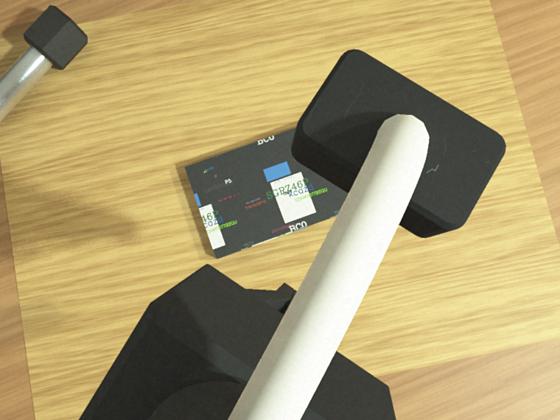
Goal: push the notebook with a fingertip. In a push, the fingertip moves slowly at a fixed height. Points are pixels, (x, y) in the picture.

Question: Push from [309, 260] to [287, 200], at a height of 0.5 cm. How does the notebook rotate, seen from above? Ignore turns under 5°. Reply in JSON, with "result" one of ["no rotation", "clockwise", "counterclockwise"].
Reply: {"result": "counterclockwise"}
